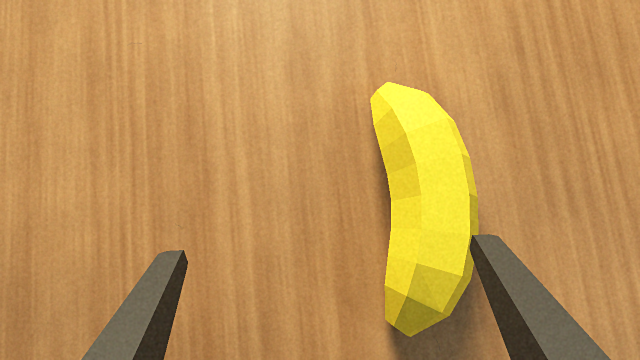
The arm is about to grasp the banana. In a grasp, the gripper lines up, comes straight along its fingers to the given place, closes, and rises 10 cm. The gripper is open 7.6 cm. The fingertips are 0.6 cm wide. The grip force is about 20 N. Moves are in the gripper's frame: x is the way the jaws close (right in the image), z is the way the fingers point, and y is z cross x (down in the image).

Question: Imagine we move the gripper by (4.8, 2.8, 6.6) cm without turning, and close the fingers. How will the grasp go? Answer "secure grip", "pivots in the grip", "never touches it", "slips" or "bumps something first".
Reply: secure grip

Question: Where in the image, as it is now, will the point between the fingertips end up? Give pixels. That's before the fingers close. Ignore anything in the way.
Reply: (431, 181)
